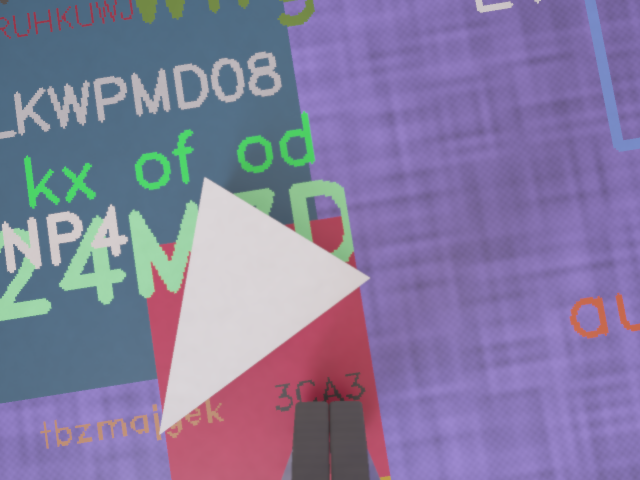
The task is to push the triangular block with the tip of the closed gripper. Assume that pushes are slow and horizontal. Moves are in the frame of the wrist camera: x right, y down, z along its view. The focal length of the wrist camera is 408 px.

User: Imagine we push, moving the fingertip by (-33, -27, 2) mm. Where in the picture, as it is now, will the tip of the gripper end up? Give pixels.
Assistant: (210, 321)

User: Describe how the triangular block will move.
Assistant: It slides, and turns clockwise by about 45° (seen from above).
